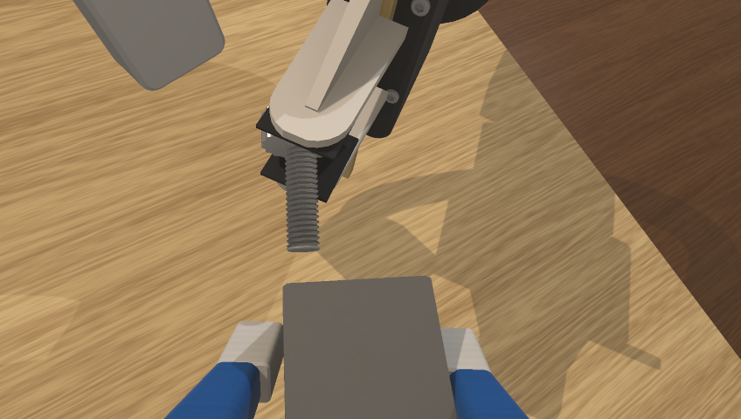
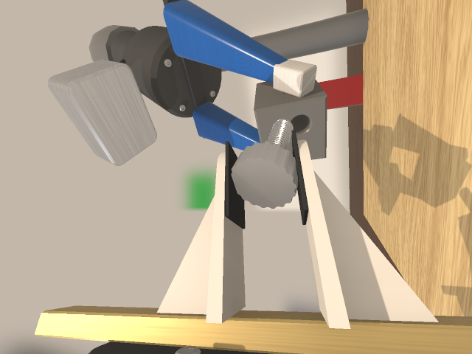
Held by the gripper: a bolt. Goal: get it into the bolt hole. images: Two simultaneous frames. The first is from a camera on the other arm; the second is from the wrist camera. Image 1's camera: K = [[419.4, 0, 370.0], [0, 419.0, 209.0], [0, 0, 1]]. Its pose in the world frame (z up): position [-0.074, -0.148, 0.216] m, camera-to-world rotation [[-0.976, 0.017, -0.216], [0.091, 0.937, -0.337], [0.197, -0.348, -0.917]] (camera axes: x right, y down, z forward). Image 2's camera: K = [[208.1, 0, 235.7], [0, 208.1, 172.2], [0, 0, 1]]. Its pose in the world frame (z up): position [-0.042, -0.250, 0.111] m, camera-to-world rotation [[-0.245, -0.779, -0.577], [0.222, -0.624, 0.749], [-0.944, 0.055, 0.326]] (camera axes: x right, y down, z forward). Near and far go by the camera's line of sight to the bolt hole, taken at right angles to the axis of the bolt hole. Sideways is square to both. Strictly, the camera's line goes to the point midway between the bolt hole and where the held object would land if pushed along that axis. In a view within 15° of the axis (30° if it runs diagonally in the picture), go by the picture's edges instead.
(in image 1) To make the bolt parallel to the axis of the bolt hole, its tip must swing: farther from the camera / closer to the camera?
Closer
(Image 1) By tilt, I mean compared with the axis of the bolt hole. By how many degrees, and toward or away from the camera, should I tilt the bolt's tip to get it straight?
14 degrees, toward the camera.
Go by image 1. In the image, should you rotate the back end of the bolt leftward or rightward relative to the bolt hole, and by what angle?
Leftward, 2°
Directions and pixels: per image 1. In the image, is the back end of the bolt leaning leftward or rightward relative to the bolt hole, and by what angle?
Rightward, 2°
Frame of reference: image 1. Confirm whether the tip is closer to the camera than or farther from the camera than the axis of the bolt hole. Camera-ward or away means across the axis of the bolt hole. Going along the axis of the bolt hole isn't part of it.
Closer
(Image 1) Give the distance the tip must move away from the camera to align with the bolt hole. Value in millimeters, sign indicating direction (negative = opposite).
8.2
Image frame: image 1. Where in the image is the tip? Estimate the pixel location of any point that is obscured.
(303,250)
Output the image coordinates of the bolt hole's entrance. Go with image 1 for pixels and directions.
(326,303)
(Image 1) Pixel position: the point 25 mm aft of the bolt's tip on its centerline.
(301,150)
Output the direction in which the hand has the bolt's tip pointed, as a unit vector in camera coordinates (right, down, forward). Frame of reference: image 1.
[0.06, 0.97, -0.22]
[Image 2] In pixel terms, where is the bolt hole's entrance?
(300,124)
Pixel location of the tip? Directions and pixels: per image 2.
(283,127)
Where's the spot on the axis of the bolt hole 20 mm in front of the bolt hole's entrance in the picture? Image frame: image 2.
(308,148)
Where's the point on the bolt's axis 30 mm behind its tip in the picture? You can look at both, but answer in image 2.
(264,177)
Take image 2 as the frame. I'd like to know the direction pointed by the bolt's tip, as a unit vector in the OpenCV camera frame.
[0.34, -0.63, 0.70]
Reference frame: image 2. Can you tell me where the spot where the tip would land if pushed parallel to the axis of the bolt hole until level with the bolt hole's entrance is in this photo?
(281,116)
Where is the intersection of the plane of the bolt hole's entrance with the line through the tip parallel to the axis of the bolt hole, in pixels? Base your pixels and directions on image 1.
(305,296)
